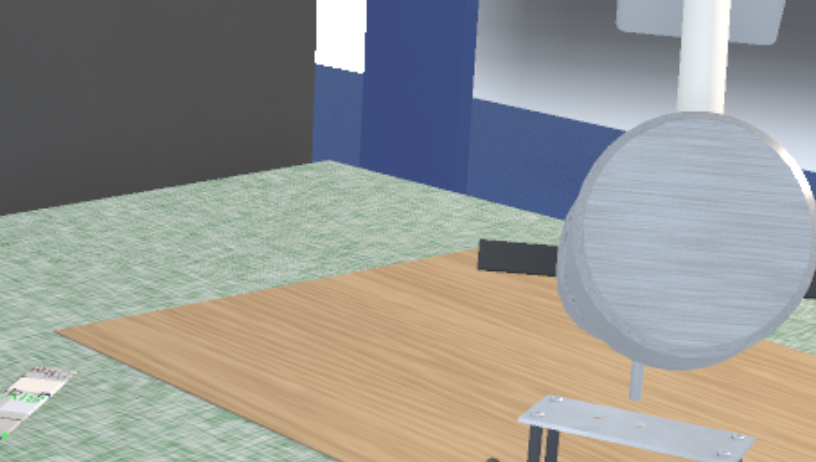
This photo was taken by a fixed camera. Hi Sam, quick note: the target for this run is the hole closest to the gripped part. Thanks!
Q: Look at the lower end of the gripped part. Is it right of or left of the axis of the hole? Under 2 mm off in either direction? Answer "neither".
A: Left
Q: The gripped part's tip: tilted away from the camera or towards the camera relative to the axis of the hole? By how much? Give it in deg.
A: Hard to tell from this view: probably between 10 degrees towards and 26 degrees away. I'd look again from closer, or from another side.
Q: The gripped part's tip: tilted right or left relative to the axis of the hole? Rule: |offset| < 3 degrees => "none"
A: none
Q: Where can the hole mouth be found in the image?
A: (640, 424)
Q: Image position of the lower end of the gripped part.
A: (635, 398)
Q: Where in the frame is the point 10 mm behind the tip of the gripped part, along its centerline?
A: (637, 373)
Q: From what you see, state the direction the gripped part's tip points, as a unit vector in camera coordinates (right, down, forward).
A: [-0.07, 0.93, 0.35]
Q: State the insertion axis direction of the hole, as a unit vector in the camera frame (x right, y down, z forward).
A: [-0.08, 0.93, 0.35]
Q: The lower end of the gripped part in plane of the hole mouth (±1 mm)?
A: No
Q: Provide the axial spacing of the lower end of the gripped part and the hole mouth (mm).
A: 10.8
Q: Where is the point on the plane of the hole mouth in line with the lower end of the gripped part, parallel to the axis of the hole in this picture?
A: (632, 425)
